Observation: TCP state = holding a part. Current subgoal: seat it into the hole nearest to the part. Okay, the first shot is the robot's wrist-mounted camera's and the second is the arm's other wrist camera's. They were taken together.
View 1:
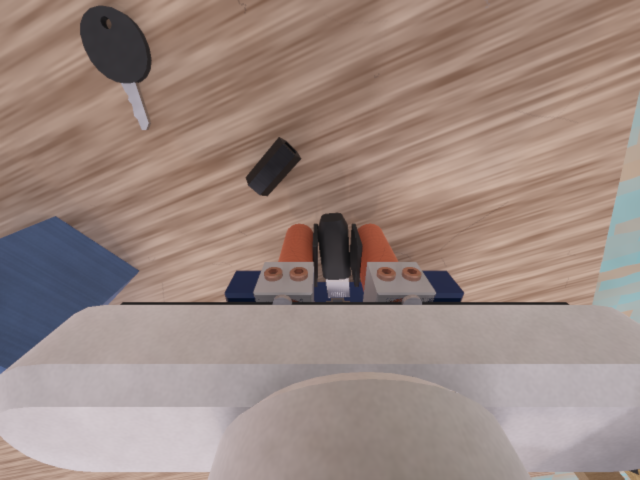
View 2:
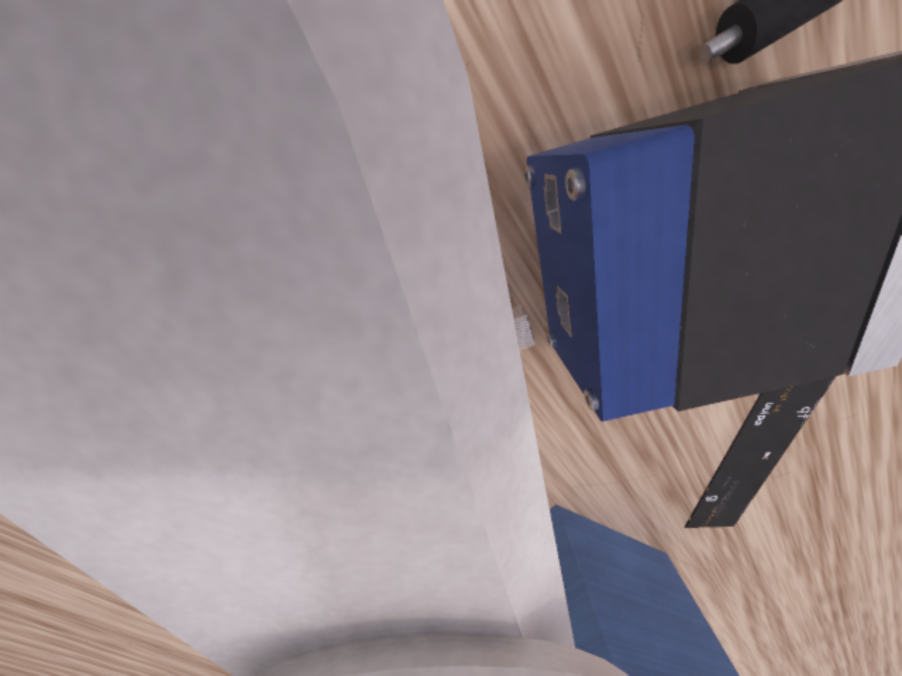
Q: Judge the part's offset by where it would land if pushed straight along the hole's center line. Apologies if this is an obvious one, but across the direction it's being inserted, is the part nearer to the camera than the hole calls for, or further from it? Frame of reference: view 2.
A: nearer

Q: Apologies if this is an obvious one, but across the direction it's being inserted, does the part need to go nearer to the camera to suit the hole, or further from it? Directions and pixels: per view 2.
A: further

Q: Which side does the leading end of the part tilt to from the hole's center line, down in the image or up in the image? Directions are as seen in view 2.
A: Up

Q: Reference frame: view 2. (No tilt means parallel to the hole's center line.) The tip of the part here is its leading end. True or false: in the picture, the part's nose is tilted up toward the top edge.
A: True
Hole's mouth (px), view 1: (338, 306)
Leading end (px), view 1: (339, 293)
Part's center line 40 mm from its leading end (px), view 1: (332, 229)
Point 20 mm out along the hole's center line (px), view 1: (339, 279)
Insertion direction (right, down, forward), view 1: [0.00, 0.88, 0.48]
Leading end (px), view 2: (528, 324)
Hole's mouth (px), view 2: (564, 311)
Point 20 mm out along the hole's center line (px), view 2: (502, 326)
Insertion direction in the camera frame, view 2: [0.97, -0.24, -0.07]
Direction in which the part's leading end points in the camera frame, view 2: [0.93, -0.35, -0.10]
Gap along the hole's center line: 12.2 mm
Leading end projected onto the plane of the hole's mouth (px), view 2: (567, 314)
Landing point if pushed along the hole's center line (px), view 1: (338, 309)

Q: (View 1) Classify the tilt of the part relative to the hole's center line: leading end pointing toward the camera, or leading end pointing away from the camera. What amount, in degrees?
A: Away, 3 deg

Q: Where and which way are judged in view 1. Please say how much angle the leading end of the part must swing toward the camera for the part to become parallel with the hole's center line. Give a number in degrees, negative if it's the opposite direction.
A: 3
